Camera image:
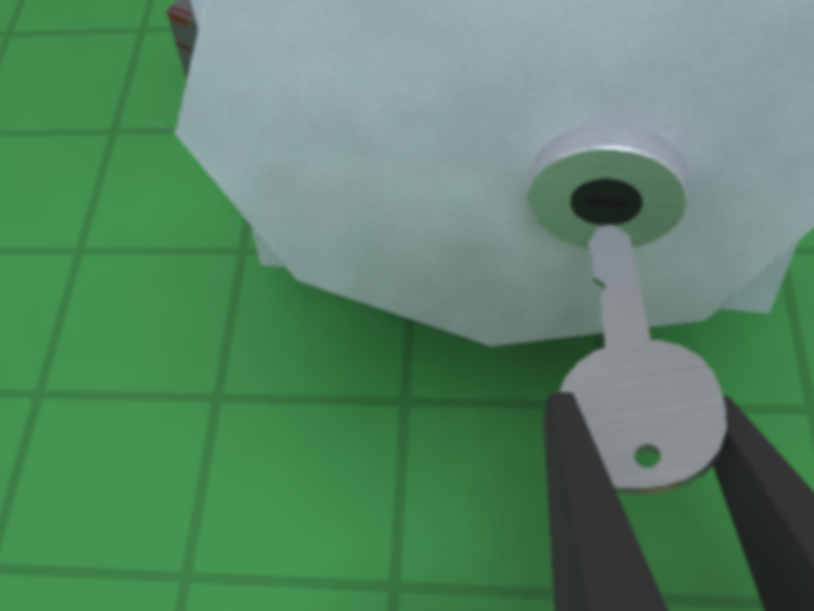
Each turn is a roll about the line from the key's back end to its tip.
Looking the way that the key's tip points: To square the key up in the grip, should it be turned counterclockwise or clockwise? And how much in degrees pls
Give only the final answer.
22 degrees clockwise
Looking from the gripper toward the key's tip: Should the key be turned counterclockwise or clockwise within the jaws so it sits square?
clockwise
